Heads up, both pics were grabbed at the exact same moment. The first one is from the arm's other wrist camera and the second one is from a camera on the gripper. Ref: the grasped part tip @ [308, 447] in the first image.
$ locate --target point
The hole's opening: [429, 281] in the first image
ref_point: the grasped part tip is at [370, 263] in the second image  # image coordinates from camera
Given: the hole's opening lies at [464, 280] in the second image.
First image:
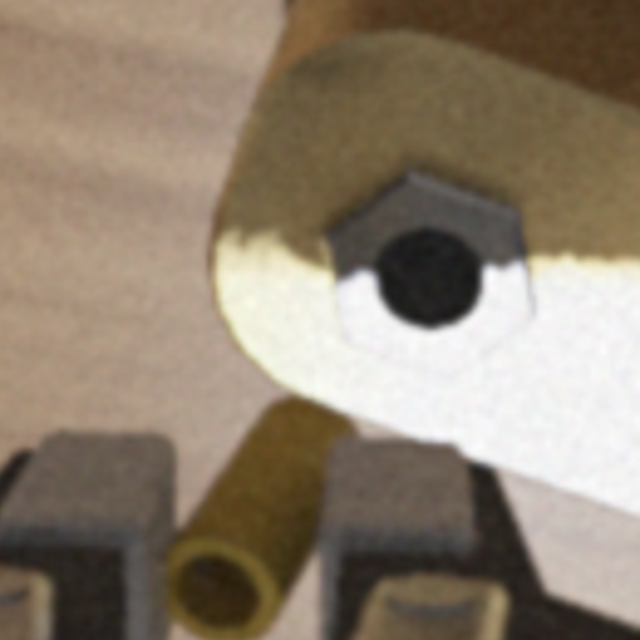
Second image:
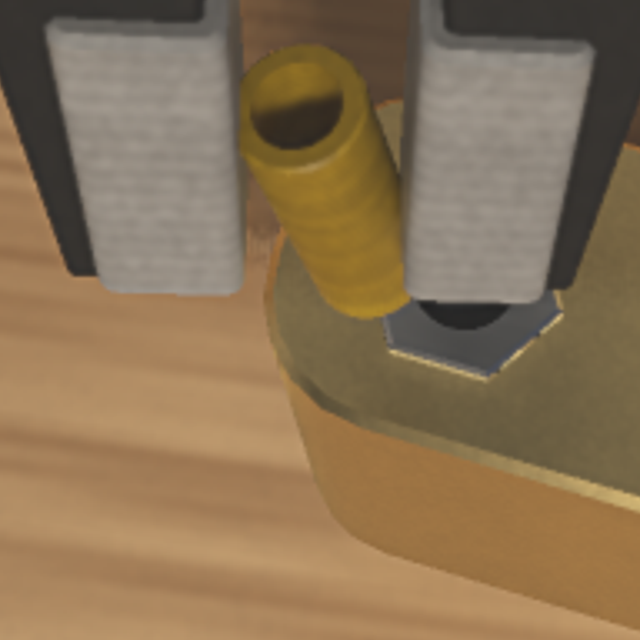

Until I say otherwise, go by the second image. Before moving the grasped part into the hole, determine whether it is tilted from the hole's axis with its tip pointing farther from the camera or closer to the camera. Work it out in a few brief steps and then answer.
Tip at [370, 263]
10 mm back along its center line: [336, 191]
If it were straight, that would be at [361, 194]
The difference has a component of 5.1 px farther from the camera
At about 14.51 px/mm, that's 5.1 / 14.51 = 0.4 mm
Its back end leans asin(0.4 / 10) = 2° that way, so its tip points closer to the camera
Answer: closer
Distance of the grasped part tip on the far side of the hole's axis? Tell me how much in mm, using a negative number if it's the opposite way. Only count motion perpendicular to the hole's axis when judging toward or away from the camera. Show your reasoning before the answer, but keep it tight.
The second image: tip at [370, 263], hole at [464, 280]
The first image: tip at [308, 447], hole at [429, 281]
Let g be the gap along the axis, d the offset away from the second image's camera, and s the offset to the right in the second image
s ≈ -7.1 mm
In the second image it looks 1.1 mm out along the axis: 0.42 g + 0.91 d + 0.06 s = 1.1
In the first image it looks 12.7 mm out along the axis: 0.44 g - 0.88 d - 0.16 s = 12.7
Solving: g = 15.4 mm, d = -5.4 mm
Answer: -5.4
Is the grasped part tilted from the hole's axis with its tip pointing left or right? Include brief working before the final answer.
Tip at [370, 263]
10 mm back along its center line: [336, 191]
If it were straight, that would be at [361, 194]
The difference has a component of 25.0 px left
At about 15.67 px/mm, that's 25.0 / 15.67 = 1.6 mm
Its back end leans asin(1.6 / 10) = 9° that way, so its tip points right
Answer: right
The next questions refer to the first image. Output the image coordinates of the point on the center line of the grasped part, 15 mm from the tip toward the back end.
[240, 555]
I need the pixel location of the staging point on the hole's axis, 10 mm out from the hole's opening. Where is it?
[416, 345]
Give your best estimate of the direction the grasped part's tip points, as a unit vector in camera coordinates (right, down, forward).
[0.26, -0.51, 0.82]
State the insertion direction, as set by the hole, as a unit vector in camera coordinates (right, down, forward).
[0.10, -0.55, 0.83]
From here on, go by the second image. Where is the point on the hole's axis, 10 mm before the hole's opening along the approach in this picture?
[466, 223]
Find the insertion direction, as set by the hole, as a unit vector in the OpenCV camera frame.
[-0.01, 0.18, 0.98]
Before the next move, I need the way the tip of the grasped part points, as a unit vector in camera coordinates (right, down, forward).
[0.15, 0.20, 0.97]
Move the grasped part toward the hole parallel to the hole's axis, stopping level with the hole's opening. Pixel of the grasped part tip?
[381, 346]
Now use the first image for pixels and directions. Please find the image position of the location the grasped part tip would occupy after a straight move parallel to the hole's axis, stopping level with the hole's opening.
[335, 344]
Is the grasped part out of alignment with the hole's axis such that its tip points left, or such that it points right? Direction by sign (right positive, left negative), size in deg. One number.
+9
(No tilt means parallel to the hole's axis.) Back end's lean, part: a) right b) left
b
